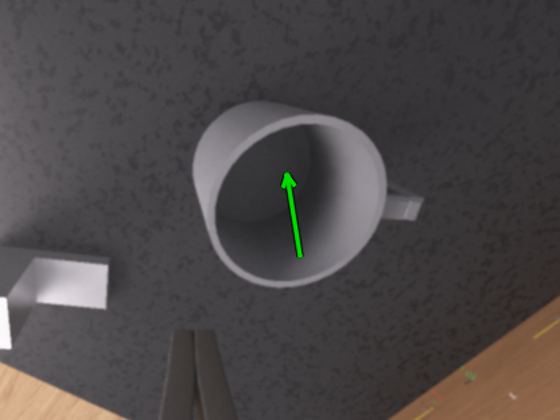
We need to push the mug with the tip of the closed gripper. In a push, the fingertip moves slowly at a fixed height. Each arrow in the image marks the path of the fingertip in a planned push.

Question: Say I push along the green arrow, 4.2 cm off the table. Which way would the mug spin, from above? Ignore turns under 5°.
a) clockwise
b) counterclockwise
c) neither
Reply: b
